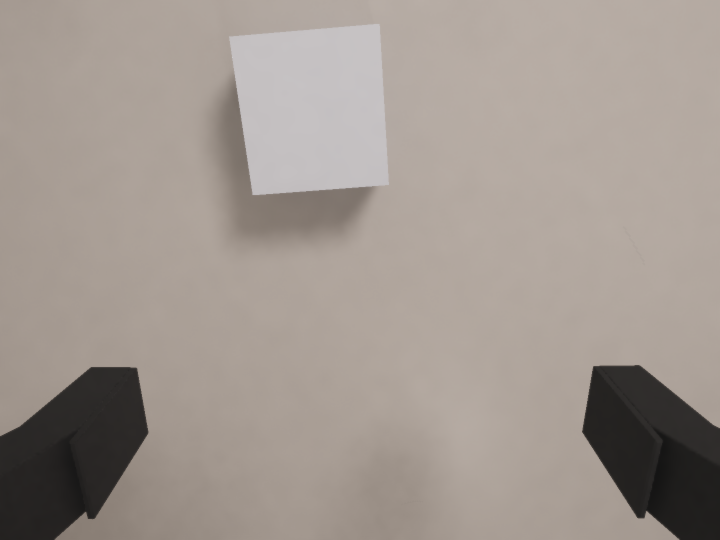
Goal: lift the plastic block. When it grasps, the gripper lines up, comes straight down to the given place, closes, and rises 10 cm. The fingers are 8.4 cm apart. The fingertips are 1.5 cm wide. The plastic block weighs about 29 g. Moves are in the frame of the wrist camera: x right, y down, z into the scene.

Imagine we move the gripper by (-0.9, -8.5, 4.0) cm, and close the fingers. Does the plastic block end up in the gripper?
Yes.

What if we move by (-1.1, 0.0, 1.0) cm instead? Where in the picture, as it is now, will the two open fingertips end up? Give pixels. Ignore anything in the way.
(114, 387) and (514, 386)

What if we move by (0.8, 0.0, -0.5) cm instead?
(177, 407) and (644, 406)

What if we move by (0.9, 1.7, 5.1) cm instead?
(249, 415) and (539, 414)

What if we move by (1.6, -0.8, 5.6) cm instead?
(278, 324) and (557, 323)

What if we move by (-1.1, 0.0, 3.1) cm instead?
(153, 368) and (486, 367)

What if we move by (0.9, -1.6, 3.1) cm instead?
(230, 303) and (564, 302)
